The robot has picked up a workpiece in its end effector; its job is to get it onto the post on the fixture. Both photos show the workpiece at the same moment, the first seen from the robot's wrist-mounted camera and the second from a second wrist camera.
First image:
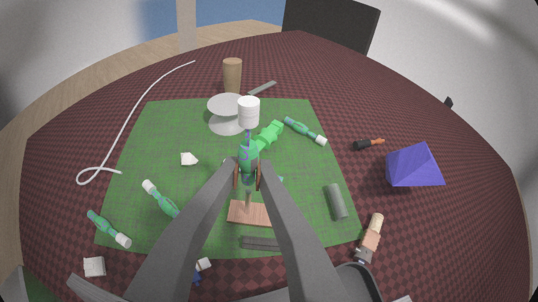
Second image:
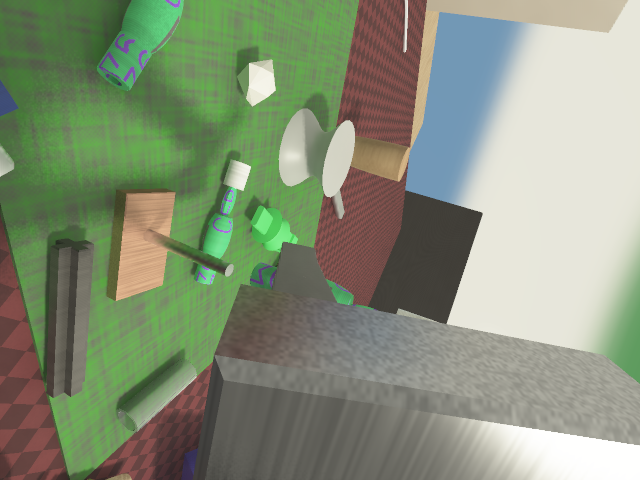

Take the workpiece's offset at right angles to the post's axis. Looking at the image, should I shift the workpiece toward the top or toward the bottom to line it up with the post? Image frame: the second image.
Shift it toward the bottom of the image.
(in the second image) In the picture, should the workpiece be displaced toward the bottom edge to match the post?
Yes
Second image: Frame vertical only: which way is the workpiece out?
Toward the top
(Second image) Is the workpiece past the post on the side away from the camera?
Yes
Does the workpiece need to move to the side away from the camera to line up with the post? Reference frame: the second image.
No
